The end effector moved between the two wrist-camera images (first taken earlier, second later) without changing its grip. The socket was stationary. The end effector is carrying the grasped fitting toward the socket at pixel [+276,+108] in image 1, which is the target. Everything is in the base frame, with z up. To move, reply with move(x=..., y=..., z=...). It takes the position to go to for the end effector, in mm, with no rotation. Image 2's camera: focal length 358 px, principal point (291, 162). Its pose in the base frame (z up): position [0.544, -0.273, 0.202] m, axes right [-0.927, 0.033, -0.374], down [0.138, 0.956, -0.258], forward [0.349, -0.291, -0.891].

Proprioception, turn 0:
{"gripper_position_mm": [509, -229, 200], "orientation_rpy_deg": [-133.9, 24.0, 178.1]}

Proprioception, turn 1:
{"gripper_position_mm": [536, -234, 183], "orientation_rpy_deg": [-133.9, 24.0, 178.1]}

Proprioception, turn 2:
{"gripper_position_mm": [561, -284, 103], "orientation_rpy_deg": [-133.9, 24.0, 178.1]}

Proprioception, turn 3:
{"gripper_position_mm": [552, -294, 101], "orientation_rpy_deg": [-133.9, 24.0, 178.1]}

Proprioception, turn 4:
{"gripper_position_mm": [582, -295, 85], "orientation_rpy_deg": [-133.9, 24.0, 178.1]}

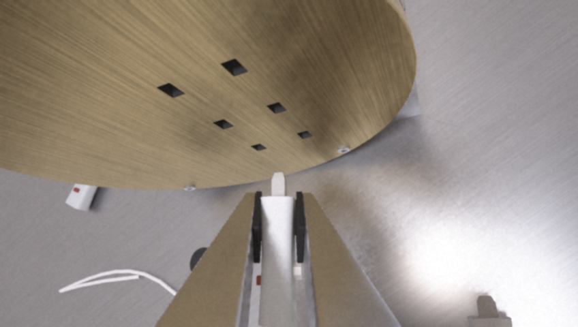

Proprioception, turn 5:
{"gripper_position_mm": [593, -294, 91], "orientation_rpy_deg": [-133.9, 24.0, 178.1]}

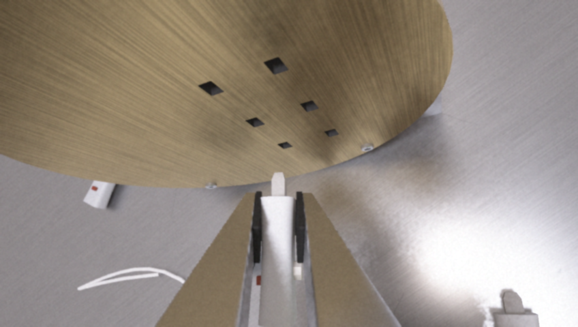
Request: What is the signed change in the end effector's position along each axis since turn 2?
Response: [32, -10, -12]

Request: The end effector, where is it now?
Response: [593, -294, 91]
